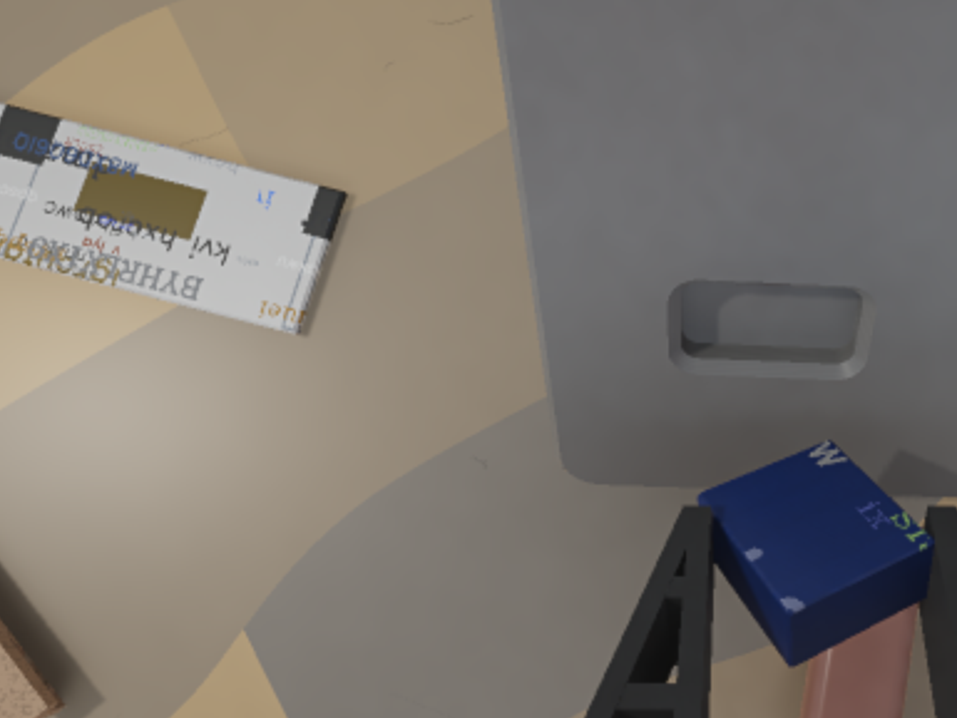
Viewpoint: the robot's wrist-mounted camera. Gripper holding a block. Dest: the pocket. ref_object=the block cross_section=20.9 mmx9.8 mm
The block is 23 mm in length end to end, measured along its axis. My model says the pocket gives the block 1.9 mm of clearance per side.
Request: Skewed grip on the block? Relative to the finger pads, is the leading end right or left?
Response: Left
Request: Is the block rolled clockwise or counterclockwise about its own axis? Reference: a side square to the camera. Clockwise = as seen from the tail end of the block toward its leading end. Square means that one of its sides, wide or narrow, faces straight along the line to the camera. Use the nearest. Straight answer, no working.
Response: Clockwise
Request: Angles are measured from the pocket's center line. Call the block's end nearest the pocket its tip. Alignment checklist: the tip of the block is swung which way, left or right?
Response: left
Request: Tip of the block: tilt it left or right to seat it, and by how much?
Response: Right by 30°
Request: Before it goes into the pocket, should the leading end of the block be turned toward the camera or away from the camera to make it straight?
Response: toward
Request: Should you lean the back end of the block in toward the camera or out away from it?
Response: away
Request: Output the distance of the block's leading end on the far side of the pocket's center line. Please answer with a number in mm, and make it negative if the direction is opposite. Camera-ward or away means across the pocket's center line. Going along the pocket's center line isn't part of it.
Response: 16
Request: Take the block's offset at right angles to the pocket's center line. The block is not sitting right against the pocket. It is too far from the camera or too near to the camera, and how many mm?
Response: Too far from the camera, by 16 mm.
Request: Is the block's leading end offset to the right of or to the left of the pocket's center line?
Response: Left
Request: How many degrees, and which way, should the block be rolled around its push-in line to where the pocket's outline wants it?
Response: 3° clockwise.
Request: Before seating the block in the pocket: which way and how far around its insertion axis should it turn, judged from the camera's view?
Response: clockwise 3°
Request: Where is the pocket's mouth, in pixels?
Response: [770, 332]
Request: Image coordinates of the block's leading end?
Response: [767, 491]
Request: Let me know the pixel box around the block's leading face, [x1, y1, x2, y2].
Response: [695, 437, 831, 547]
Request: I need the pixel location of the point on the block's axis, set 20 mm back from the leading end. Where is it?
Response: [851, 589]
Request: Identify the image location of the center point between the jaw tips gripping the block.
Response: [816, 540]
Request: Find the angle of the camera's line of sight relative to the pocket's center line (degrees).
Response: 40°
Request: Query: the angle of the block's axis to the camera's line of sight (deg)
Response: 50°
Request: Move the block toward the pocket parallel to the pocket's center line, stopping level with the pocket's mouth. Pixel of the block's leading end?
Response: [765, 413]
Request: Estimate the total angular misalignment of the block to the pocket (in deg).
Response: 31°
